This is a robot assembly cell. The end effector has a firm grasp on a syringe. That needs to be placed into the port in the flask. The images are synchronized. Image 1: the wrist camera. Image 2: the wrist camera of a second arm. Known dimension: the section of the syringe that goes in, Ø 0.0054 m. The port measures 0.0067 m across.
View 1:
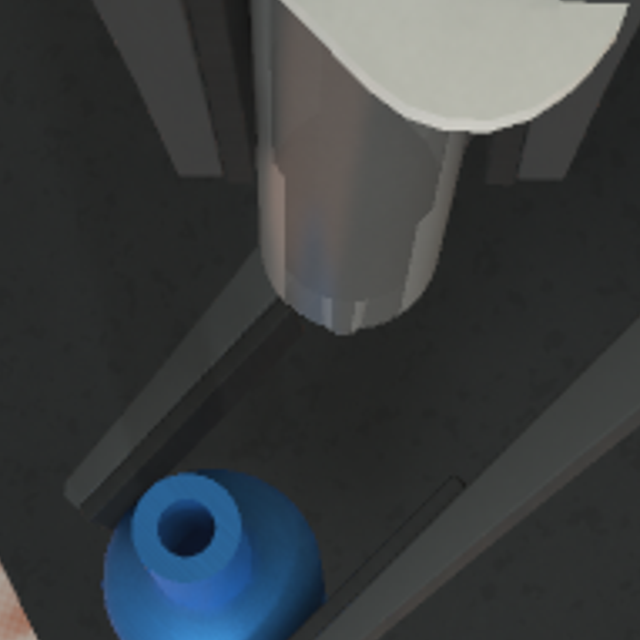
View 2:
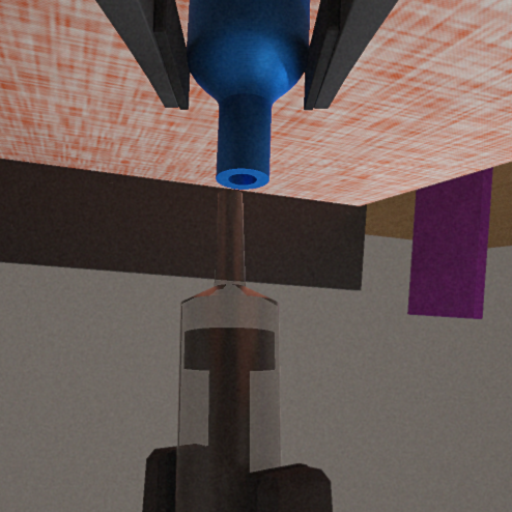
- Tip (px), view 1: (342, 315)
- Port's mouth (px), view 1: (186, 528)
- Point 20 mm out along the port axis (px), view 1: (164, 485)
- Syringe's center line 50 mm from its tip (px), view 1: (365, 82)
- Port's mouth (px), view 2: (242, 179)
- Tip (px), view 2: (230, 194)
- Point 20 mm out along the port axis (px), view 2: (239, 263)
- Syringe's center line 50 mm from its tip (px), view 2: (228, 489)
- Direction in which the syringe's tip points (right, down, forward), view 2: [0.01, -0.98, 0.18]
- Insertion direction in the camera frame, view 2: [0.05, -0.99, 0.14]
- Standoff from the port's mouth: 13.7 mm
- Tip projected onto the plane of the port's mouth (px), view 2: (233, 122)
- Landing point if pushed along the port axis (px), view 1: (344, 357)
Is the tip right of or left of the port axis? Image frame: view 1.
Right
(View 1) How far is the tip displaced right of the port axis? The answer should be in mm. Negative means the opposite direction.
22.2
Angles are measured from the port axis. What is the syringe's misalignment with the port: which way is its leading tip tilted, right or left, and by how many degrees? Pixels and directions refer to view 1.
Left, 2.8 degrees
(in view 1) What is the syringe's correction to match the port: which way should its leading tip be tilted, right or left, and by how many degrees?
Right, 2.8 degrees
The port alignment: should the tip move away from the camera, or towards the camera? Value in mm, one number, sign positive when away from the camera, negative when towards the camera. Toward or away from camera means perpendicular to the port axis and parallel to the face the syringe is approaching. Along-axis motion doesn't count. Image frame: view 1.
-14.9
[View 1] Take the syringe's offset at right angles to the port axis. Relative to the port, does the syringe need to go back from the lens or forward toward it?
Forward toward the lens, 14.9 mm.
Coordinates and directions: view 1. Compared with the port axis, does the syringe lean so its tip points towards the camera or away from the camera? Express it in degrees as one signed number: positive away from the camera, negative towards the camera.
0.7
